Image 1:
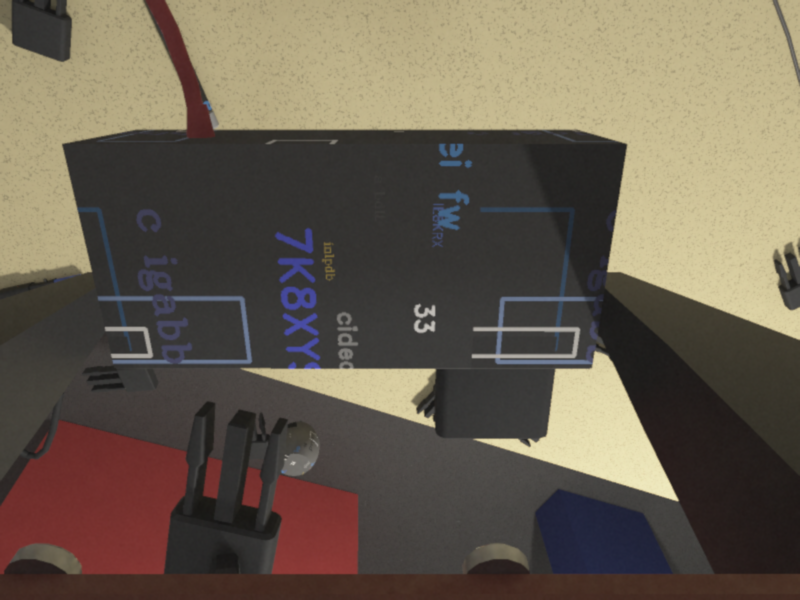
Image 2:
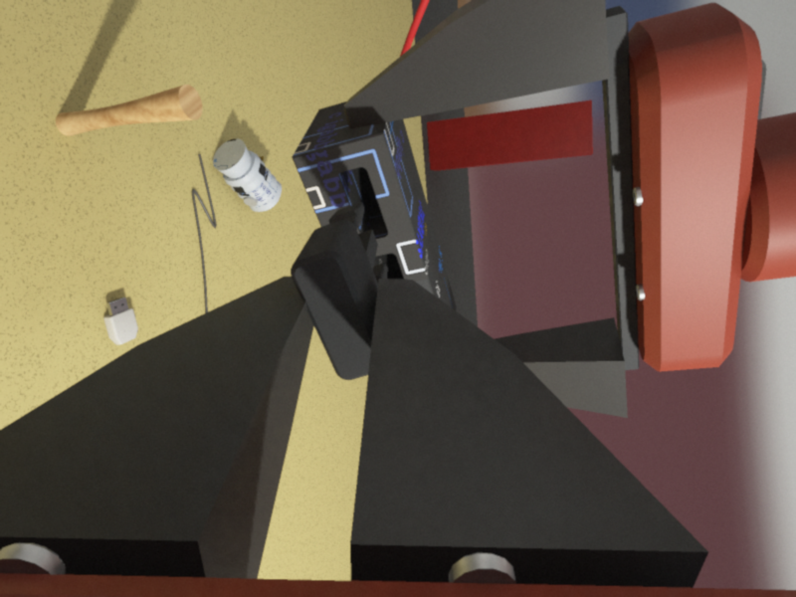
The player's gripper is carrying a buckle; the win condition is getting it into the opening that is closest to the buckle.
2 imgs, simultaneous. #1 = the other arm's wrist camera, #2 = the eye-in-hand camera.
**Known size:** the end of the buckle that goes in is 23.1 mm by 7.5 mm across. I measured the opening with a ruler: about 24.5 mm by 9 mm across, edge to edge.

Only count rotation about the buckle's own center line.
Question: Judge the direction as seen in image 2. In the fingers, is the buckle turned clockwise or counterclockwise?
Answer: counterclockwise
